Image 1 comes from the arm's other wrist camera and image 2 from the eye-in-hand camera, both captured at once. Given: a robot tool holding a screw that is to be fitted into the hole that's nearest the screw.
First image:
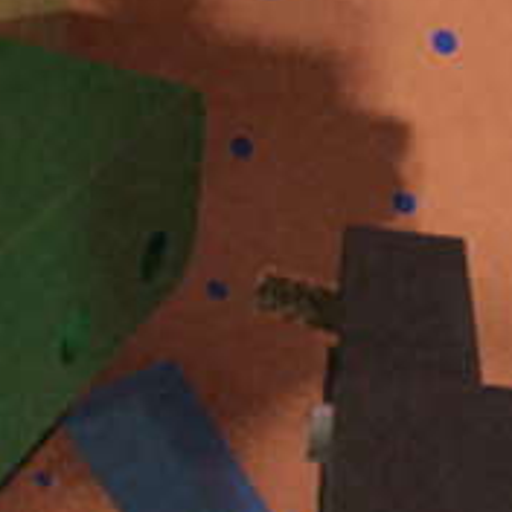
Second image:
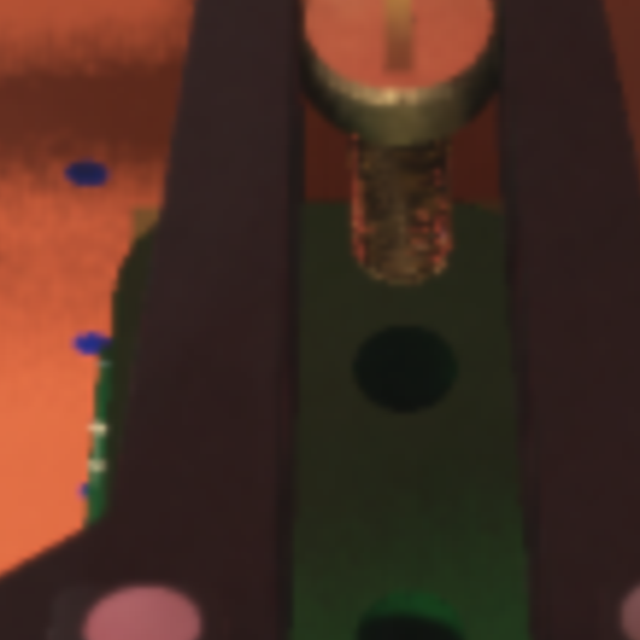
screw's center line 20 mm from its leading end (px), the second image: [399, 42]
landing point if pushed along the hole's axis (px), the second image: [405, 369]
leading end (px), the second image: [403, 246]
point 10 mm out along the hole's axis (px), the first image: [231, 279]
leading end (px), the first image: [261, 288]
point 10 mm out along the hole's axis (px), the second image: [403, 280]
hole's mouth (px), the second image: [405, 368]
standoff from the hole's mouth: 13.9 mm
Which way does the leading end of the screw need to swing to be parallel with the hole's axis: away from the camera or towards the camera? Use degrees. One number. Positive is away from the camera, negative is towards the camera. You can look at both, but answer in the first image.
0
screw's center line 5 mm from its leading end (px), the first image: [301, 300]
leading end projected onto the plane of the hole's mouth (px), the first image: [153, 256]
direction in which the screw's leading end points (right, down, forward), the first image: [-0.94, -0.27, 0.22]
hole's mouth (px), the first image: [153, 256]
